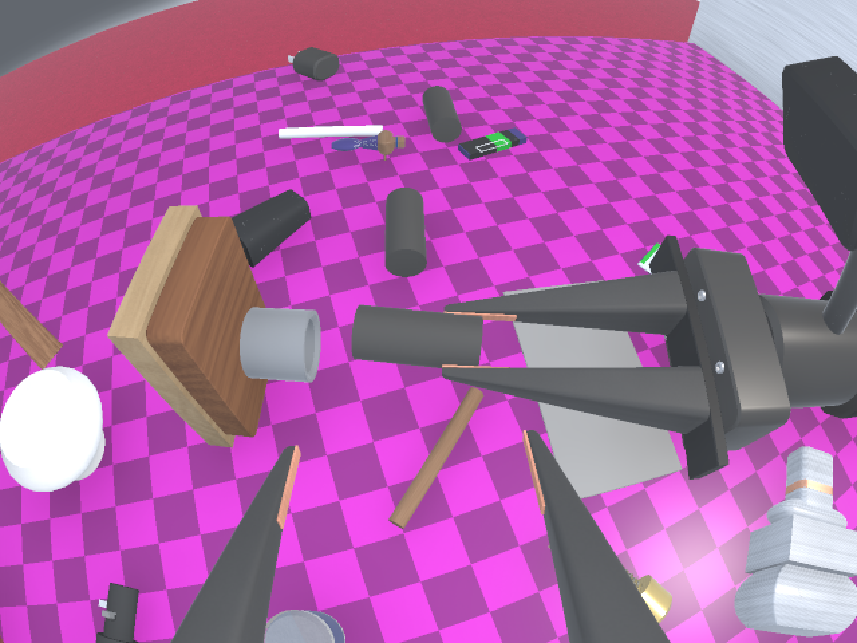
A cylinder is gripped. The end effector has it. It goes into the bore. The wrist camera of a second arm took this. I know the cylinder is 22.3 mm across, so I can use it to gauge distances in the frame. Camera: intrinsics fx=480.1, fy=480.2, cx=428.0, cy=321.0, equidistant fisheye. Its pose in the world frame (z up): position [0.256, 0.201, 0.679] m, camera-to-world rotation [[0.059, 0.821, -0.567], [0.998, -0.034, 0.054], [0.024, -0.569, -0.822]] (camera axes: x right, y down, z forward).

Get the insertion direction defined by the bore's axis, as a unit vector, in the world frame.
[-0.10, -1.00, 0.00]
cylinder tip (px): (357, 332)

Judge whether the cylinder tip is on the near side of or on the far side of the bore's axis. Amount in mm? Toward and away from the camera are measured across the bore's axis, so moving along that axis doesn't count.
Hard to tell from this view: probably between 1 mm to the near side and 9 mm to the far side. I'd look again from closer, or from another side.

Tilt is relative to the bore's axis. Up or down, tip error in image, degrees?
Up 3°

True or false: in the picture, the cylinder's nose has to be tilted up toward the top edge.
False

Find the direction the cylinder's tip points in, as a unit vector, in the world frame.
[-0.17, -0.99, -0.01]
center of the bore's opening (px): (312, 346)
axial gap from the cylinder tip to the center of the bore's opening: 18 mm
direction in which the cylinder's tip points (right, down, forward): [-0.99, -0.10, 0.05]
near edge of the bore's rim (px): (305, 346)
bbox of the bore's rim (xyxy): [305, 318, 319, 373]
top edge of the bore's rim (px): (314, 318)
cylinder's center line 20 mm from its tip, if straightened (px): (406, 334)

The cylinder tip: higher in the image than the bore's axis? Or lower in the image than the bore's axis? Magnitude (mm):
higher, 7 mm

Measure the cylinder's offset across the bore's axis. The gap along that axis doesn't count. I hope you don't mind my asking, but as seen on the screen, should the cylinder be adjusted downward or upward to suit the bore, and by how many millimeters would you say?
Downward, 7 mm
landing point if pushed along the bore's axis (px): (315, 329)
